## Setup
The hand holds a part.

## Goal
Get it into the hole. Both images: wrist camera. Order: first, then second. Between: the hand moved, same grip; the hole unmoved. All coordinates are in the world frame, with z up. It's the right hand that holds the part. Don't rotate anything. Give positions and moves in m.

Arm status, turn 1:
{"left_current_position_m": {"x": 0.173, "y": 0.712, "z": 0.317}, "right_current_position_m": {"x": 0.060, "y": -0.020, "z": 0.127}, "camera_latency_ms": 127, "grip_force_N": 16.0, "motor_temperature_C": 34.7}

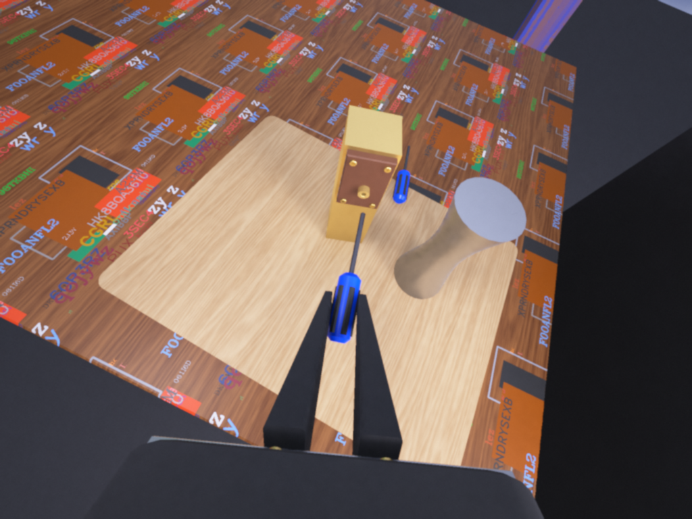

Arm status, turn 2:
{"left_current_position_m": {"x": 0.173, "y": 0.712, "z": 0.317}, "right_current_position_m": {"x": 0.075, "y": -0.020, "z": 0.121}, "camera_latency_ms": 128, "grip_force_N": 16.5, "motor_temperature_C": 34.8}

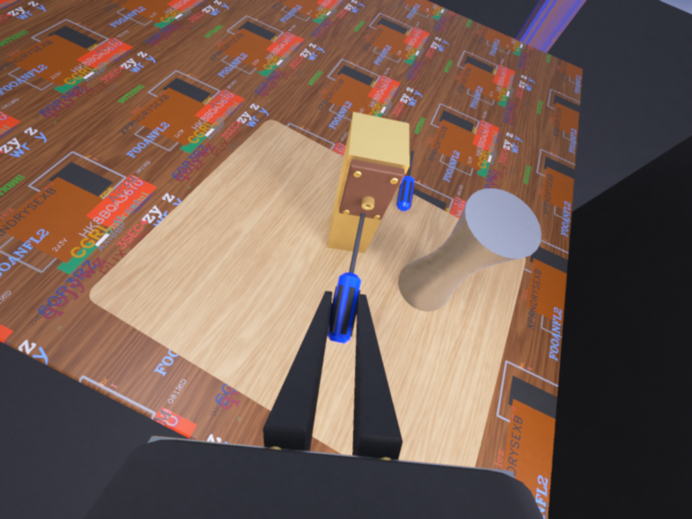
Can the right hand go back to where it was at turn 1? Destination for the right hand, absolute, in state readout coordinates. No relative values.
{"x": 0.060, "y": -0.020, "z": 0.127}
